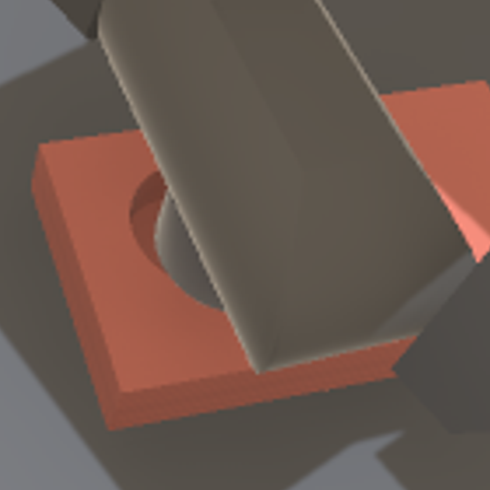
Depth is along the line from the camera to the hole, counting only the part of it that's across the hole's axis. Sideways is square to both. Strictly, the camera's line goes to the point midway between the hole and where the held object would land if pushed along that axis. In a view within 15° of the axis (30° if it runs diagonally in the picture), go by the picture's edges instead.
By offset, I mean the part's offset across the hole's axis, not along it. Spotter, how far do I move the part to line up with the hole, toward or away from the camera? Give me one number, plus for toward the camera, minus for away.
-4 mm
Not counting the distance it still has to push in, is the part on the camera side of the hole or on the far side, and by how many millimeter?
On the camera side, 4 mm.
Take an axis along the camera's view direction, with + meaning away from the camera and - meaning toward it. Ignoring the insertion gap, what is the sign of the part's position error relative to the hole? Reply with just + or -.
-
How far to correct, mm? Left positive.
4 mm
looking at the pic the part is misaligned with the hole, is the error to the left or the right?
to the right
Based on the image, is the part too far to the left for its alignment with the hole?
No
